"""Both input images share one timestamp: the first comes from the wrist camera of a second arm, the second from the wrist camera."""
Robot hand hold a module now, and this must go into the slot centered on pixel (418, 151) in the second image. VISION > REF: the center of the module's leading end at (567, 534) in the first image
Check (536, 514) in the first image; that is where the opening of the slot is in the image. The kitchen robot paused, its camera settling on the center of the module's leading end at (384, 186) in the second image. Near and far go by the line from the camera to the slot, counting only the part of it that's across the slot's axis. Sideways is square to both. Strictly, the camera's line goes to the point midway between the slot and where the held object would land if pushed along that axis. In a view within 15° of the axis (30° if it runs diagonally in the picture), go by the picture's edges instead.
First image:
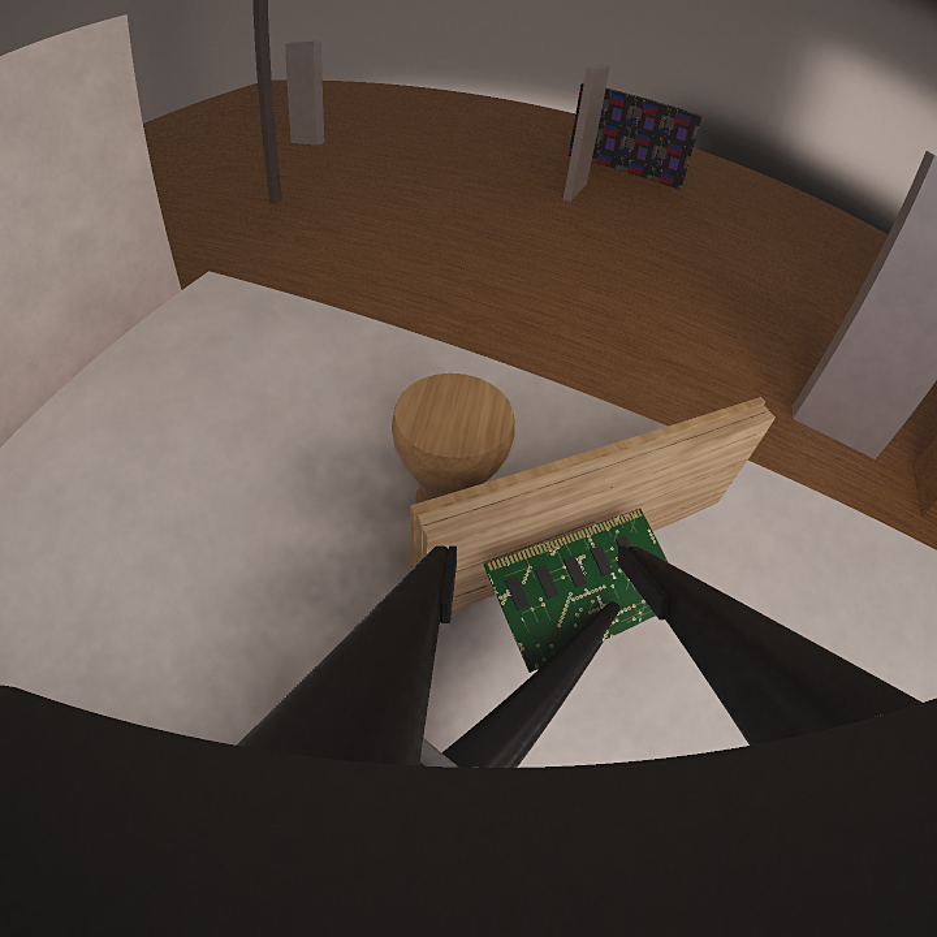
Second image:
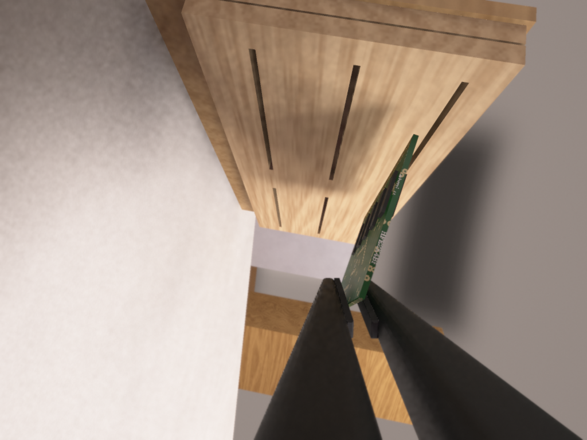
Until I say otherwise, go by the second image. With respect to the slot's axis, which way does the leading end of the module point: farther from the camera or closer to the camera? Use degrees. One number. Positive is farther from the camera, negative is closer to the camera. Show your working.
Leading end at (384, 186)
30 mm back along its center line: (359, 258)
If it were straight, that would be at (374, 263)
The difference has a component of 0.9 px closer to the camera
At about 0.56 px/mm, that's 0.9 / 0.56 = 1.6 mm
Its rear end leans asin(1.6 / 30) = 3° that way, so its leading end points farther from the camera
Answer: +3

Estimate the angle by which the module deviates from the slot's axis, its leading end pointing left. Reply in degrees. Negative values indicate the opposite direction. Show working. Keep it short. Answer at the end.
Leading end at (384, 186)
30 mm back along its center line: (359, 258)
If it were straight, that would be at (374, 263)
The difference has a component of 14.7 px left
At about 2.8 px/mm, that's 14.7 / 2.8 = 5.2 mm
Its rear end leans asin(5.2 / 30) = 10° that way, so its leading end points right
Answer: -10

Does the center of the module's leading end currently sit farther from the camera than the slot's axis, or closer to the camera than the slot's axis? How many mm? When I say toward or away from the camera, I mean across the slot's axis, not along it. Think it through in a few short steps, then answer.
The second image: leading end at (384, 186), slot at (418, 151)
The first image: leading end at (567, 534), slot at (536, 514)
Let g be the gap along the axis, d the offset away from the second image's camera, and s the offset to the right in the second image
s ≈ -10.4 mm
In the second image it looks 14.0 mm out along the axis: 0.89 g + 0.46 d + 0.02 s = 14.0
In the first image it looks 7.3 mm across the axis (right is positive): 0.97 d + 0.25 s = 7.3
Solving: g = 10.7 mm, d = 10.2 mm
Answer: 10.2 mm farther

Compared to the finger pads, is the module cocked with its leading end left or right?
Right
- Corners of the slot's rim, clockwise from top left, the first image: (451, 541), (610, 487), (609, 489), (451, 543)
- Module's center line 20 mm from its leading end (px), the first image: (586, 574)
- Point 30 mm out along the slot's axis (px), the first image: (569, 570)
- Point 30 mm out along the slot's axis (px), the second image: (409, 231)
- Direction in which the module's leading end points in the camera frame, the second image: [0.36, -0.89, 0.26]
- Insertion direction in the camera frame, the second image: [0.19, -0.95, 0.26]
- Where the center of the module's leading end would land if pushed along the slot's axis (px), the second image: (388, 161)
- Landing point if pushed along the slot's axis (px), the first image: (556, 516)
